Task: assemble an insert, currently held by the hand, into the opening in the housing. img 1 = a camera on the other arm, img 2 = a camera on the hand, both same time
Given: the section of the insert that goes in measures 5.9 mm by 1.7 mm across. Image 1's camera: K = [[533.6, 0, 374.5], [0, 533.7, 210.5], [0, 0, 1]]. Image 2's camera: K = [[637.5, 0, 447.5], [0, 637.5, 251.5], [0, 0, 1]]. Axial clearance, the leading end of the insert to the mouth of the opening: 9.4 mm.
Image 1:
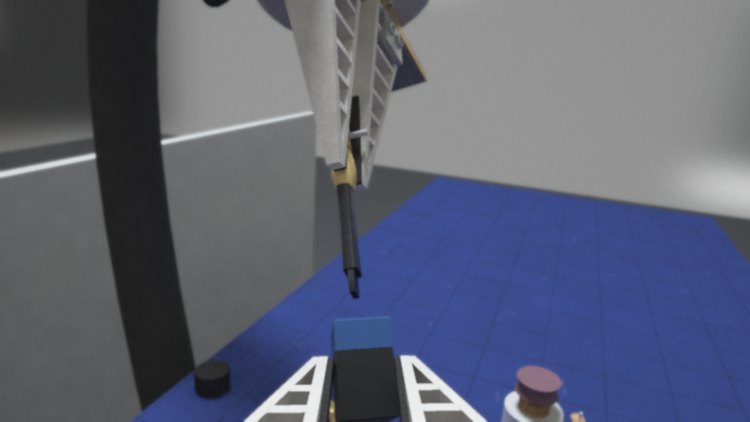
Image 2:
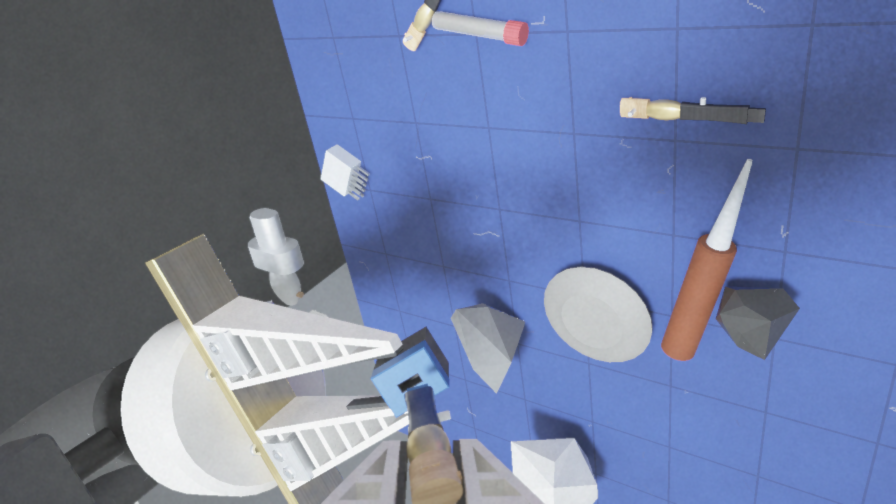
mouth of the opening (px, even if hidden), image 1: x=358, y=325
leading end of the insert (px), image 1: x=354, y=295
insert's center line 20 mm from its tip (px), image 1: x=349, y=232
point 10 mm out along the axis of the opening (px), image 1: x=355, y=289
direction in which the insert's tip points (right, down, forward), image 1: [0.10, 0.86, -0.51]
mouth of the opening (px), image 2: x=410, y=383
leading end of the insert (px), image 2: x=418, y=388
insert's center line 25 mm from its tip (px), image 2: x=423, y=420
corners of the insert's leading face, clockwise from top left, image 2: x=406, y=388, x=427, y=383, x=429, y=388, x=408, y=394
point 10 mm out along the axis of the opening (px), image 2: x=408, y=395
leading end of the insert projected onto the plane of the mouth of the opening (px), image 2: x=419, y=377
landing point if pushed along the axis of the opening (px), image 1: x=357, y=328
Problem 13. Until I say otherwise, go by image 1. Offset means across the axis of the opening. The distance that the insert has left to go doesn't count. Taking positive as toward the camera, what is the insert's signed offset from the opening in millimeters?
-3 mm
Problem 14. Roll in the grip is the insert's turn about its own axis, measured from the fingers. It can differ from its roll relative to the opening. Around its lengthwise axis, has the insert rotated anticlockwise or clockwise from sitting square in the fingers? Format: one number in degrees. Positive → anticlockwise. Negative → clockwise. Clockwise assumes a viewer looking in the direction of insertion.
14
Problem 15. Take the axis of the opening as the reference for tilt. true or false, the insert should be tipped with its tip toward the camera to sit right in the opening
false
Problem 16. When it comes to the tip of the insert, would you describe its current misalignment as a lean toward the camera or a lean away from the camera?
Toward
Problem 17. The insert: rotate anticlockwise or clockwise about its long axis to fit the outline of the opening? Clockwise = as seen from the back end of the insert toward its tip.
anticlockwise
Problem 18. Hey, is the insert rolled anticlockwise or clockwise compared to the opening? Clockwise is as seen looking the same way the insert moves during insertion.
clockwise
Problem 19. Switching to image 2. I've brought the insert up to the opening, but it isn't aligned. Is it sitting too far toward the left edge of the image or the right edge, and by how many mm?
The right edge, 2 mm
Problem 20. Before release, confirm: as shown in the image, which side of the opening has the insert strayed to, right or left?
Right
